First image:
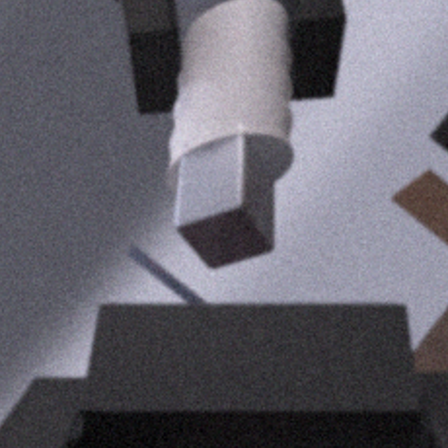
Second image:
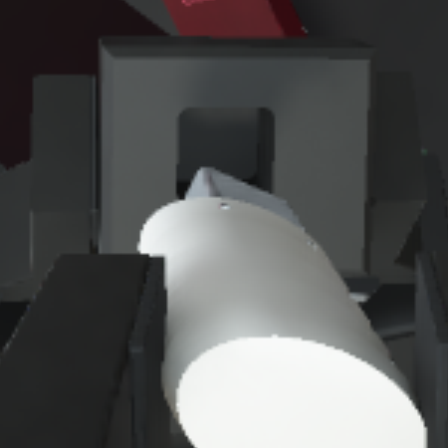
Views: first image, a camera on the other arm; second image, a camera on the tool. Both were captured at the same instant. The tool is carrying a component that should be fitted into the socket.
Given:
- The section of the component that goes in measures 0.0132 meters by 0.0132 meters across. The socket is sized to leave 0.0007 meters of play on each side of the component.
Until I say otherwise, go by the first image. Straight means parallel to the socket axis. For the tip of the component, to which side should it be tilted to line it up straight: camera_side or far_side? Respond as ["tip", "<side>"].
["tip", "camera_side"]

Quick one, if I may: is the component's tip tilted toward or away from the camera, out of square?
Away

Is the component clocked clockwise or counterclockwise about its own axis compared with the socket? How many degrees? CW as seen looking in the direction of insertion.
25° clockwise

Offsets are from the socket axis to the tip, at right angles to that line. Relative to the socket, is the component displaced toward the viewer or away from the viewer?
Toward the viewer

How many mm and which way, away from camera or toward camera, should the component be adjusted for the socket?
4.8 mm away from the camera.

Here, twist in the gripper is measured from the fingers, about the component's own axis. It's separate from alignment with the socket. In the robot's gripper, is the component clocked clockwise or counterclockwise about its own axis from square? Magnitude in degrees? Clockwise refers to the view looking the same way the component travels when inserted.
27° clockwise

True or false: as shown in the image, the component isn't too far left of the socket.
False

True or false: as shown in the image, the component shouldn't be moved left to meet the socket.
True
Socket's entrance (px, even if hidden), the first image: (239, 375)
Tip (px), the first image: (225, 240)
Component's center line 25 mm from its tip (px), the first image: (230, 138)
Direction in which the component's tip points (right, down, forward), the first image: [0.00, 0.79, -0.62]
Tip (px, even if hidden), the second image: (224, 228)
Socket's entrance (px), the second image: (226, 155)
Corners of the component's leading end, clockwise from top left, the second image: (202, 165), (288, 204), (245, 288), (159, 252)
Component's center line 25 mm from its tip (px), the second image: (250, 291)
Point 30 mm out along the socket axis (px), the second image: (255, 200)
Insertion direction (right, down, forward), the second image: [-0.22, -0.11, 0.97]
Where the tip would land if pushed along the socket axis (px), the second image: (205, 189)
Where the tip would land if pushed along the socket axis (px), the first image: (218, 357)

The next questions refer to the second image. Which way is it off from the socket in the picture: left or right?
Left

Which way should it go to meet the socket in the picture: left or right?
Right
